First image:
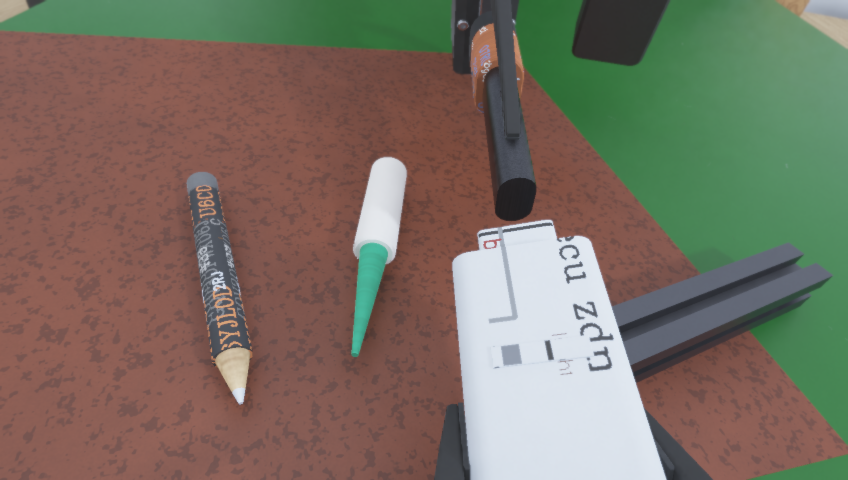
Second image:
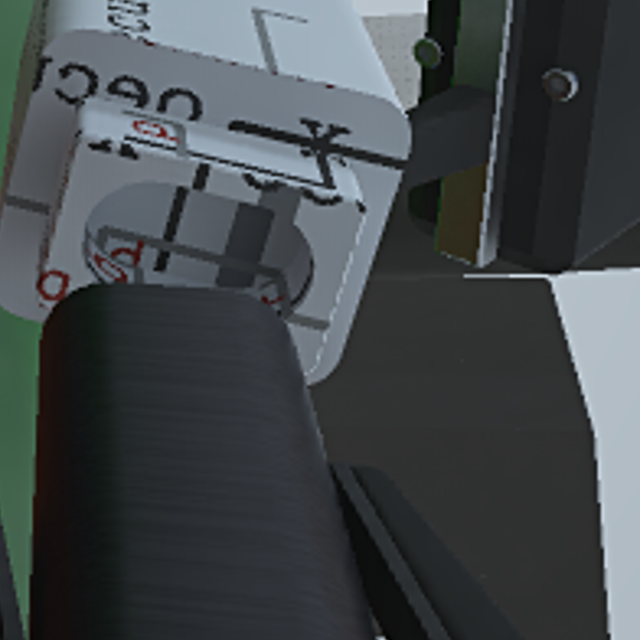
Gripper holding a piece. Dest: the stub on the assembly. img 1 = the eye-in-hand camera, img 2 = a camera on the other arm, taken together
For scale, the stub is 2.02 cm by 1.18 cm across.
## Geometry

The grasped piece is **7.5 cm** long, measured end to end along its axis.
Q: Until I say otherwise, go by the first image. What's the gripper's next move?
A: Tilt the piece's rear end 2° left, pivoting on its leading end. Turn it 11° clockwise, as seen from its rear end. Move the piece 1.7 mm right and 4.8 mm to the far side. Then guide it straight on.
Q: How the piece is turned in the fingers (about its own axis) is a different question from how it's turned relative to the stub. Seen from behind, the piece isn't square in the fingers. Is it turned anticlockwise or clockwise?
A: anticlockwise
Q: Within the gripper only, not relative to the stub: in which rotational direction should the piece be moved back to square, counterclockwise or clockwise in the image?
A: Clockwise
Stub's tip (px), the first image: [515, 200]
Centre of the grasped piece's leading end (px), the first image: [517, 255]
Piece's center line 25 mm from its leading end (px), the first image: [533, 338]
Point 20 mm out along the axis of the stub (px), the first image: [523, 252]
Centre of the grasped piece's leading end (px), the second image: [196, 257]
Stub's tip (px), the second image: [166, 352]
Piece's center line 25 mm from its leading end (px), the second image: [184, 151]
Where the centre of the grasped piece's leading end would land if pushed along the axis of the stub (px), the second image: [219, 387]
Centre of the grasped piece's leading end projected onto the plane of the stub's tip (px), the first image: [508, 191]
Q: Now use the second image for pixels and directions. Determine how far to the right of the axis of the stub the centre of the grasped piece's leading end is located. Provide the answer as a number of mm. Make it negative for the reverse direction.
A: 3.7
